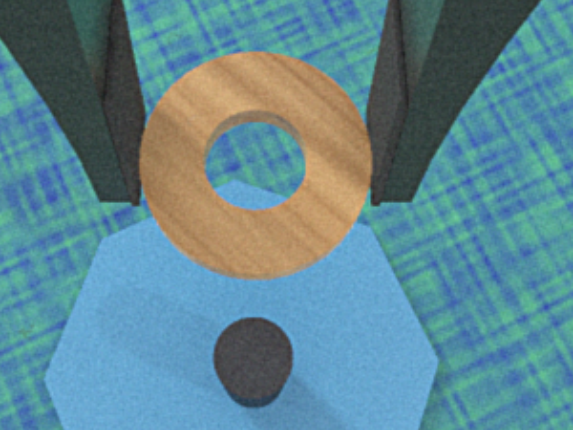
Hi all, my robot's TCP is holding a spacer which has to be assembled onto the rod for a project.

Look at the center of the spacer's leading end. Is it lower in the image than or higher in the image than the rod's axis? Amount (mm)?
27 mm higher

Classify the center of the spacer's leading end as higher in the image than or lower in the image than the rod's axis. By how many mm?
27 mm higher

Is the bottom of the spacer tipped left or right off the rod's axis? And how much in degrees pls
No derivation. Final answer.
0 degrees
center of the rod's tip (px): (253, 357)
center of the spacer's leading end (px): (255, 169)
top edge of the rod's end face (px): (253, 316)
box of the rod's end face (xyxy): [213, 316, 293, 398]
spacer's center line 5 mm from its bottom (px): (255, 160)
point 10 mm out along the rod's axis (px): (253, 351)

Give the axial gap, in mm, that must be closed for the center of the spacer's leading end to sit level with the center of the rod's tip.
Can't tell exactly when looking along the axis: probably 11 to 29 mm. A side view would settle it.
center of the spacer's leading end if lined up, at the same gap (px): (252, 343)
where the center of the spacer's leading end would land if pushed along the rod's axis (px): (255, 204)
